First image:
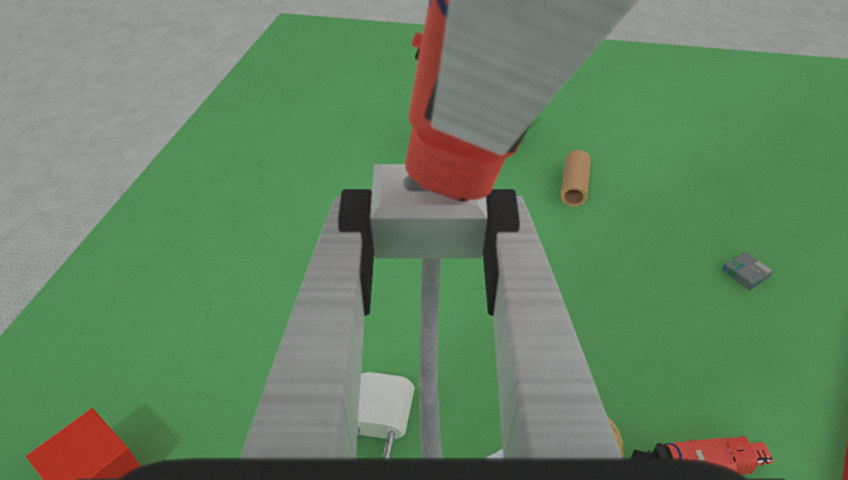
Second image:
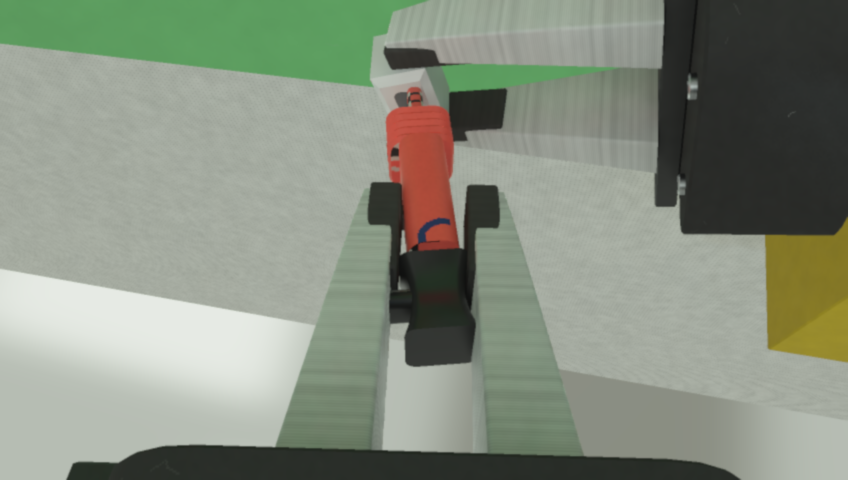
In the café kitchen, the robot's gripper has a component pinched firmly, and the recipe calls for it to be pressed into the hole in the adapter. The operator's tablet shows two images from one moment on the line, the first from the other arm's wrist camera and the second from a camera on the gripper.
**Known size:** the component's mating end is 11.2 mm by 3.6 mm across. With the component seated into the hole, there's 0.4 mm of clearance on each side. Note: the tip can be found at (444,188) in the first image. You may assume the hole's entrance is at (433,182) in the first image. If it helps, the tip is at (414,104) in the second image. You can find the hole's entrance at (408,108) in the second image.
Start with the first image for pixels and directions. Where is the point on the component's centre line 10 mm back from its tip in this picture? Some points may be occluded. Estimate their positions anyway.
(453,160)
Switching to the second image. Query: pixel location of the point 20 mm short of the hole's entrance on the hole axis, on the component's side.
(404,173)
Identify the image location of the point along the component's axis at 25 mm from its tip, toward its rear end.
(422,176)
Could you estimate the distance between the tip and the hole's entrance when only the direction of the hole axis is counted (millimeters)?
1.1
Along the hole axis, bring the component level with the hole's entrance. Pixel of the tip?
(414,100)
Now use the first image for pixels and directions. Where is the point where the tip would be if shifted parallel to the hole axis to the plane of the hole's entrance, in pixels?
(444,192)
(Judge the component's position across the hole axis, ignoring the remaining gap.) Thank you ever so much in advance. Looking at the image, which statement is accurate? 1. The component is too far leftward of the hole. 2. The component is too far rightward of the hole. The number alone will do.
2
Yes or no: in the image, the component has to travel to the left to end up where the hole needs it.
Yes
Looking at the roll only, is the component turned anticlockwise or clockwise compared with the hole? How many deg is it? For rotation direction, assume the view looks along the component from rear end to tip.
16.7° clockwise
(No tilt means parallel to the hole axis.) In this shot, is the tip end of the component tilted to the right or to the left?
It's tilted to the left.
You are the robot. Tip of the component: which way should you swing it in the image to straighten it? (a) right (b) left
a
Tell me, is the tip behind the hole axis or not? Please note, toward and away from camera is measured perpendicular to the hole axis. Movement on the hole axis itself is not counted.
no
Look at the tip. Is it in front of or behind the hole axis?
in front
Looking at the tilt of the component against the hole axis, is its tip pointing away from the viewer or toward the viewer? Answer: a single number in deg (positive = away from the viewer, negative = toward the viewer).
+8.7
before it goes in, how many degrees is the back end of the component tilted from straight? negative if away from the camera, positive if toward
+8.7°
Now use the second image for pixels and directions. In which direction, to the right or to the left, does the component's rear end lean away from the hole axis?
right
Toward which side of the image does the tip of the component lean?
Left
